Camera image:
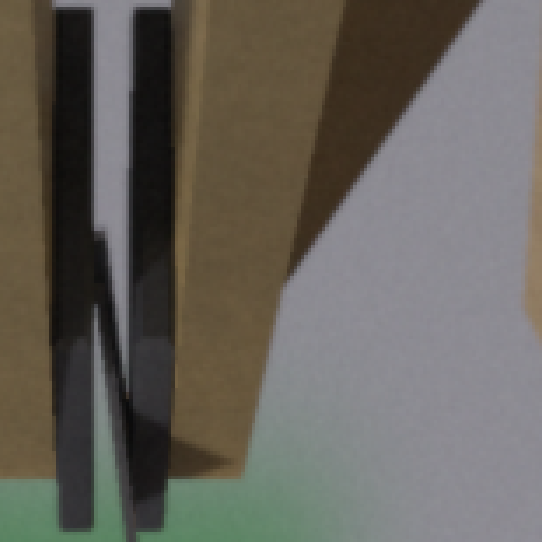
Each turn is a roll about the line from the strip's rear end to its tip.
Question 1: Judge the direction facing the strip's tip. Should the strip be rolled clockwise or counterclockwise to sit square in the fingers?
counterclockwise

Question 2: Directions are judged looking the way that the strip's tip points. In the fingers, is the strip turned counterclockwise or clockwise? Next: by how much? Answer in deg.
counterclockwise, 7°

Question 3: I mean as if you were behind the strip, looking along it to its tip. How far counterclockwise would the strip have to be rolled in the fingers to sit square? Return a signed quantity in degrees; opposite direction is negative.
-7

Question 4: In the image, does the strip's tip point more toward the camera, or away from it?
away

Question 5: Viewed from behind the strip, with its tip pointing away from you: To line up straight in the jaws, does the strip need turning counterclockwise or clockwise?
clockwise
